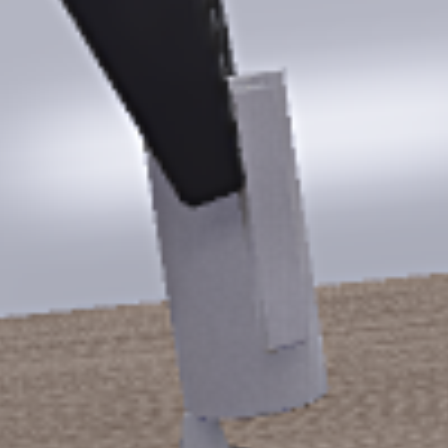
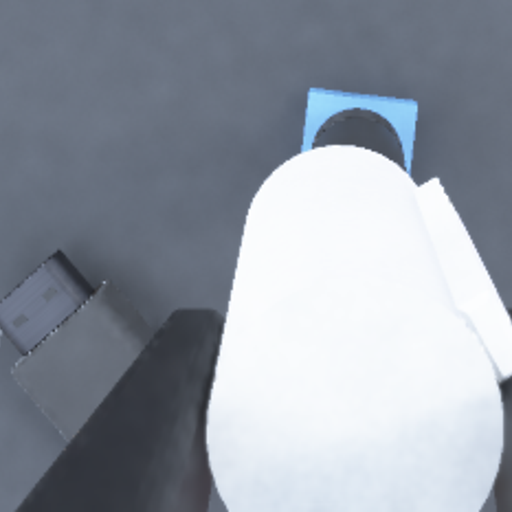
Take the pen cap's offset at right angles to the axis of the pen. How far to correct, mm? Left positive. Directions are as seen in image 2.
-2.2 mm
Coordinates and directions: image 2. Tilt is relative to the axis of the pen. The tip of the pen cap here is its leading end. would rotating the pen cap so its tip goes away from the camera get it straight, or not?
yes
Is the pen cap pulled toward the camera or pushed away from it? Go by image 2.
pulled
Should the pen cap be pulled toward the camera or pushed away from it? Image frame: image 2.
pushed
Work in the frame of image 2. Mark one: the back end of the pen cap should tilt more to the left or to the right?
left
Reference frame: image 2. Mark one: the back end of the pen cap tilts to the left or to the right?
right
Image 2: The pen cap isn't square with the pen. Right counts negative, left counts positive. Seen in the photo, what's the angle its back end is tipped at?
-2°
